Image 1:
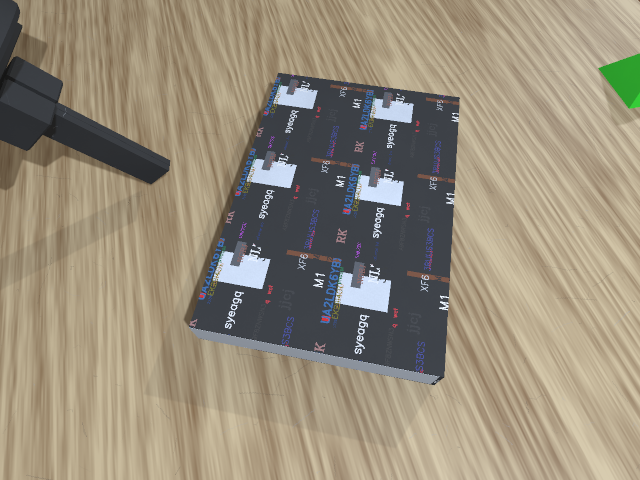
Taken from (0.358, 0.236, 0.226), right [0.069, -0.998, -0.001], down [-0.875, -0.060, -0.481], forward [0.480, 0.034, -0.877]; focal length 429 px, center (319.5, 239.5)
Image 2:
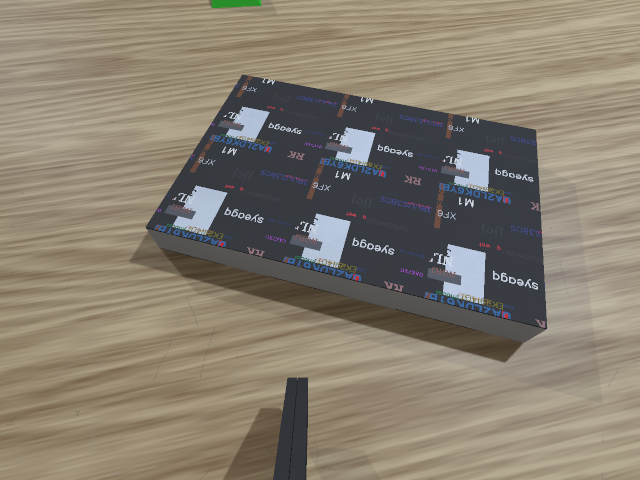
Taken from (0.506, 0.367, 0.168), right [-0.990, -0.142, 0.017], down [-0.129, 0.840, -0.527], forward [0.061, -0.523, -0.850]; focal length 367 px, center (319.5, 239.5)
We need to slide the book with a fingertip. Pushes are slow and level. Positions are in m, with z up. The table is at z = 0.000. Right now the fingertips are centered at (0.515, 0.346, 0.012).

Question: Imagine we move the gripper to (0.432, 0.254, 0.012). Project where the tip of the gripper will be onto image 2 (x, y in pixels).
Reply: (490, 232)

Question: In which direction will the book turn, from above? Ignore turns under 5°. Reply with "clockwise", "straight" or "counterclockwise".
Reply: counterclockwise
